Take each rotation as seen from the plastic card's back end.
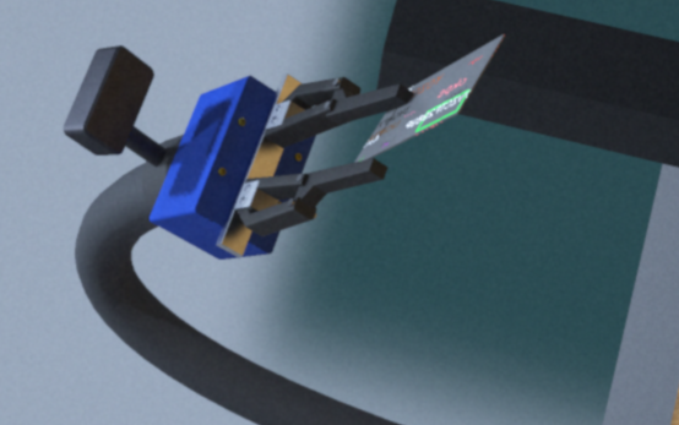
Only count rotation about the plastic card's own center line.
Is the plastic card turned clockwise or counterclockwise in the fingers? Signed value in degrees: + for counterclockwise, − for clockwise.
15
